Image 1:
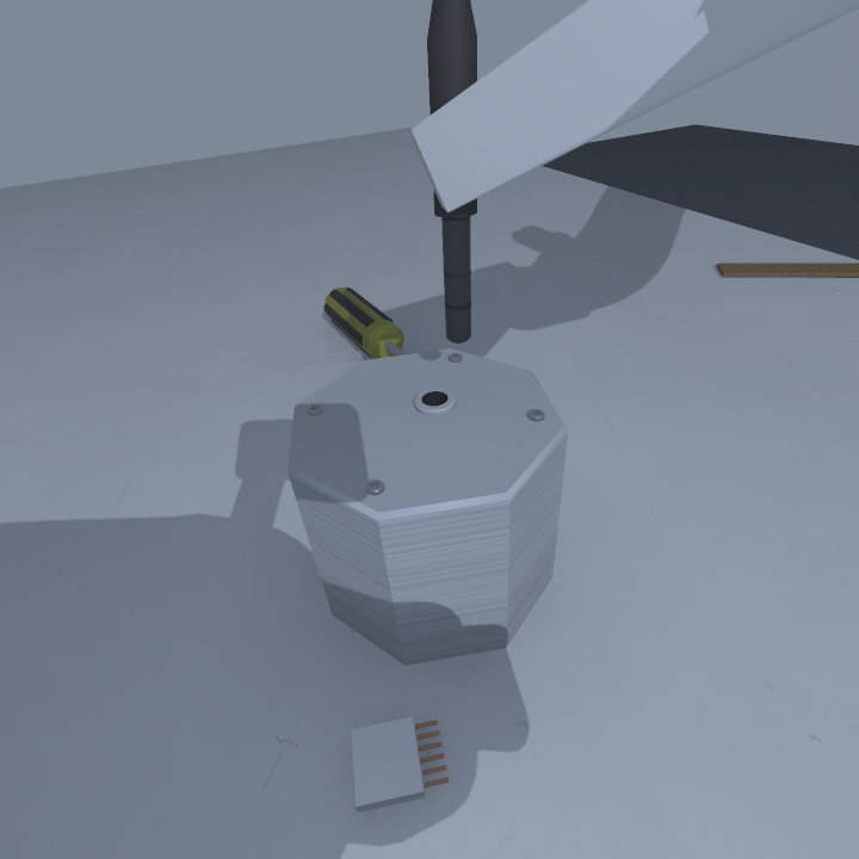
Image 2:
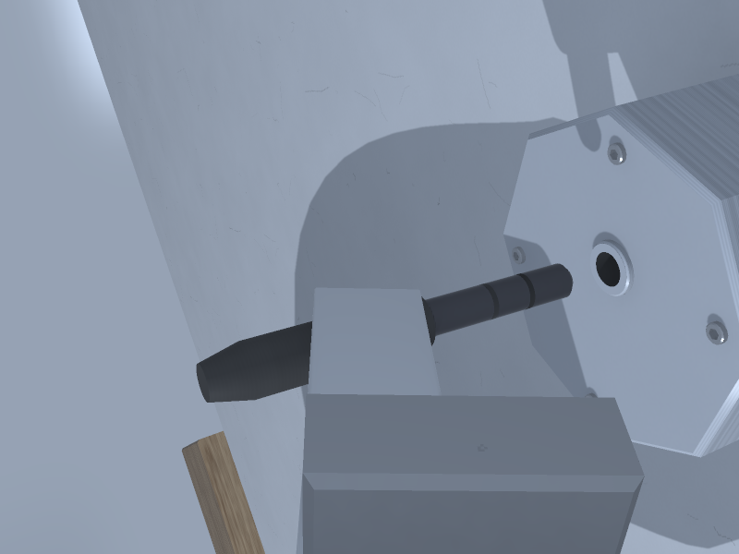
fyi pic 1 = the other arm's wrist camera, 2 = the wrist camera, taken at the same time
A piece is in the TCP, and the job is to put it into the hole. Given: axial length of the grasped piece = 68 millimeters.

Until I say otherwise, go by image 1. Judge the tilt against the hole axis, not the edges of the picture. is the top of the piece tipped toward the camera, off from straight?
no
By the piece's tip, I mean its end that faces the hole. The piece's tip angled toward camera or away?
toward
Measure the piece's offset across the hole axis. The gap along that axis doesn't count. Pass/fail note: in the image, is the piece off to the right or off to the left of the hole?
Off to the right
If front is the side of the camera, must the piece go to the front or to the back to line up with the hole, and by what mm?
To the front, 3 mm.
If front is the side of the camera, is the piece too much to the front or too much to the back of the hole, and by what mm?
Too much to the back, 3 mm.
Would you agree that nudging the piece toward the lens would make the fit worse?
No
